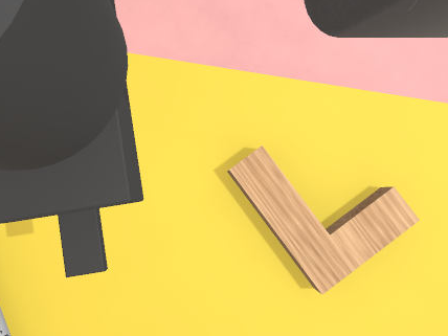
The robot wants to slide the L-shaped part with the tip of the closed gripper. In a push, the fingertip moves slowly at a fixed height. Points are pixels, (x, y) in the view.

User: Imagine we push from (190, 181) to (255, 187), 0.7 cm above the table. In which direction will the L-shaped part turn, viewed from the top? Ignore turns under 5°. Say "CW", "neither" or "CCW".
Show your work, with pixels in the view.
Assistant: In the view, it goes mostly right.
The center of mass is at (316, 221).
The push's line passes above the center of mass.
Pushing right, above the center of mass, turns it clockwise.
Answer: CW
